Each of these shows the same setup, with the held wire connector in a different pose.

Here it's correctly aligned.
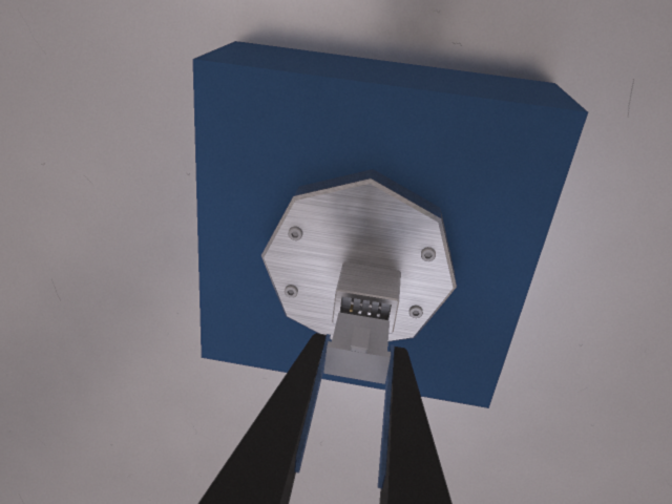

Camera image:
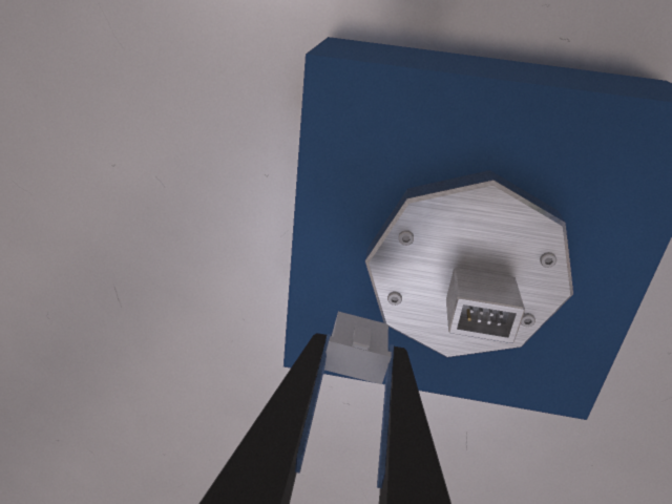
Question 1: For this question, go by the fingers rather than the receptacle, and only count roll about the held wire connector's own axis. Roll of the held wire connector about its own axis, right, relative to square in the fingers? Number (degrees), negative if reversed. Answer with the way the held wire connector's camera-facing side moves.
7
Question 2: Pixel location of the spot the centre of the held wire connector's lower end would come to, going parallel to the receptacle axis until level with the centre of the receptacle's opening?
(361, 320)
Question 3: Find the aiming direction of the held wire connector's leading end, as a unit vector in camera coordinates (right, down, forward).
[0.10, -0.40, 0.91]

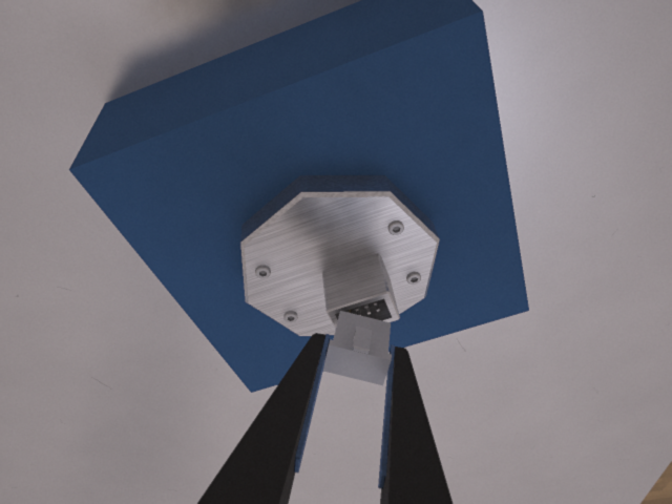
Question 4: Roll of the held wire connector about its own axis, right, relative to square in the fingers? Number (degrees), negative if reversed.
5
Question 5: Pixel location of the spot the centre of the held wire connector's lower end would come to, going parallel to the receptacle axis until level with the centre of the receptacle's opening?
(360, 319)
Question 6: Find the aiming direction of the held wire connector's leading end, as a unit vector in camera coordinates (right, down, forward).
[0.14, -0.47, 0.87]

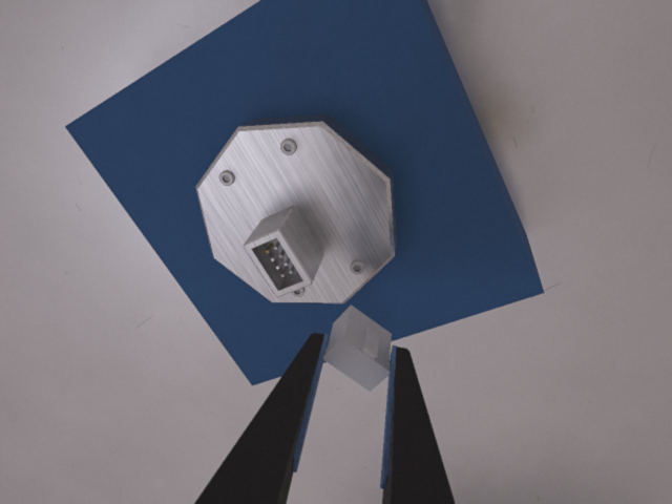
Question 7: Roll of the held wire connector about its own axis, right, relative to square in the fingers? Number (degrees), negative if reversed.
31
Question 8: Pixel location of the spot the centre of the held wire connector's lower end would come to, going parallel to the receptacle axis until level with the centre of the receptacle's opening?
(363, 325)
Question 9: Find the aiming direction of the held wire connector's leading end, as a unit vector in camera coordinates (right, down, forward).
[0.14, -0.47, 0.87]

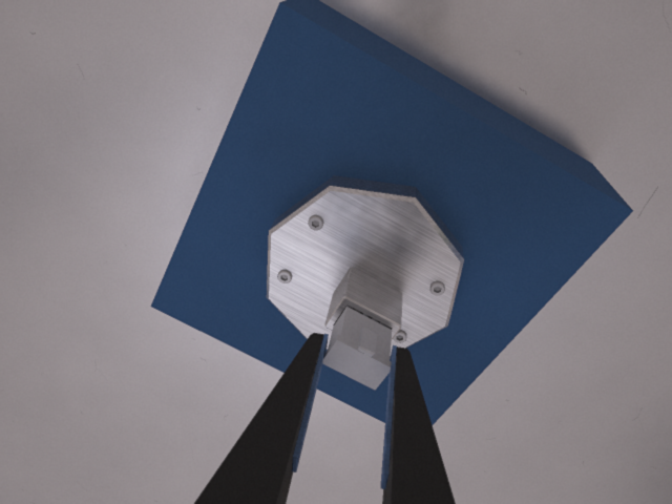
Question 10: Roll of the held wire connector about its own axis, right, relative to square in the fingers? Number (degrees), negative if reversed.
22
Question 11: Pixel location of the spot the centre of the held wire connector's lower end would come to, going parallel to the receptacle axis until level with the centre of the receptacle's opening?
(362, 326)
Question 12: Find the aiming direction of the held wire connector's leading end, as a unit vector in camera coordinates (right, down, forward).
[0.14, -0.47, 0.87]

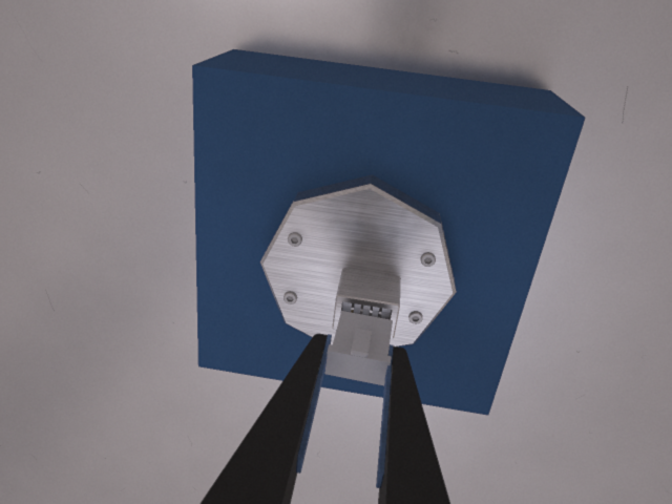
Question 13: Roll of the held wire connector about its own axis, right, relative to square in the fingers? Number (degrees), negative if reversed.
0
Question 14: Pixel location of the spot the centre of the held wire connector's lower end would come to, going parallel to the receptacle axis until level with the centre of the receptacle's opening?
(367, 313)
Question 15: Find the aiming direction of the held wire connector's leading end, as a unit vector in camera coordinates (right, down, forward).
[0.18, -0.57, 0.80]

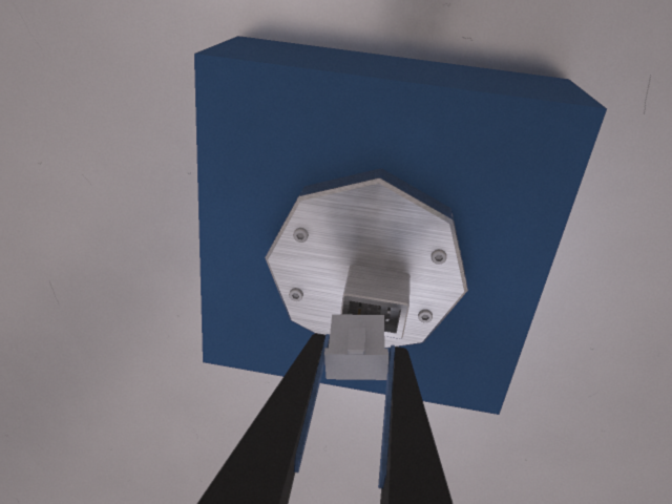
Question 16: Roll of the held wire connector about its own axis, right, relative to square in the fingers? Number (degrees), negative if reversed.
-8
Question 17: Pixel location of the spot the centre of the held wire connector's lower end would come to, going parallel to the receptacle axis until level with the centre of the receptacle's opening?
(359, 320)
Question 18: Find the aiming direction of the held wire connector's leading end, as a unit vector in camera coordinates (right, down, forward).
[0.06, -0.55, 0.83]

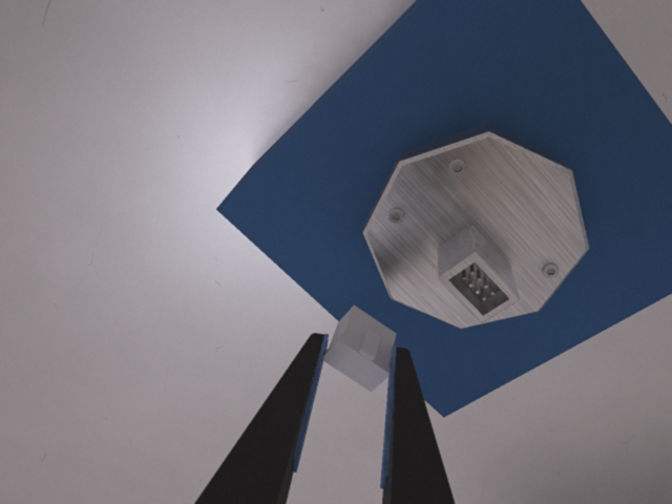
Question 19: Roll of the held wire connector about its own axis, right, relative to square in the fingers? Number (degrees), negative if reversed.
27
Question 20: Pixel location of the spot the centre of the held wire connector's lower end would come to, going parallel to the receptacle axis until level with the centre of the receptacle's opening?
(367, 325)
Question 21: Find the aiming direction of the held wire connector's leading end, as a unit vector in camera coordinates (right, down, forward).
[0.23, -0.51, 0.83]
